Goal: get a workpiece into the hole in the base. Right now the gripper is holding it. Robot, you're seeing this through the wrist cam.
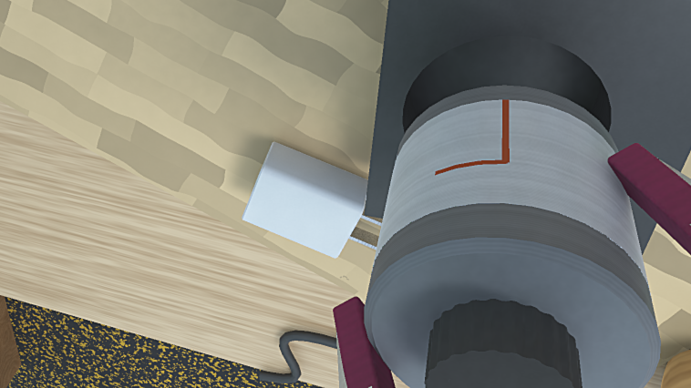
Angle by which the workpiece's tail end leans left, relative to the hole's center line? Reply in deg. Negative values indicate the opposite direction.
1.3
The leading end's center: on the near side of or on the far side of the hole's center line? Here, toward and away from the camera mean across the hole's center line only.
near side
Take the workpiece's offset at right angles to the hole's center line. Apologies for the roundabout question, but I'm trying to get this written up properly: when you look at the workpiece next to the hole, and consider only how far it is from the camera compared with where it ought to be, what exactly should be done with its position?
Move it farther from the camera
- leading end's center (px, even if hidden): [502, 171]
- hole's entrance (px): [501, 123]
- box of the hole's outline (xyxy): [402, 35, 610, 197]
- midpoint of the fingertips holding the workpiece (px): [485, 245]
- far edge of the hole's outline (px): [504, 197]
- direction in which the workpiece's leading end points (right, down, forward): [0.30, -0.56, 0.78]
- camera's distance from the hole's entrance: 21.3 cm
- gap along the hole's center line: 24 mm
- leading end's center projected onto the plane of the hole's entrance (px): [500, 120]
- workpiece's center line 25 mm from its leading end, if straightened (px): [504, 235]
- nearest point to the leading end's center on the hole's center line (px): [503, 173]
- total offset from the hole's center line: 1 mm
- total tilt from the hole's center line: 1.4°
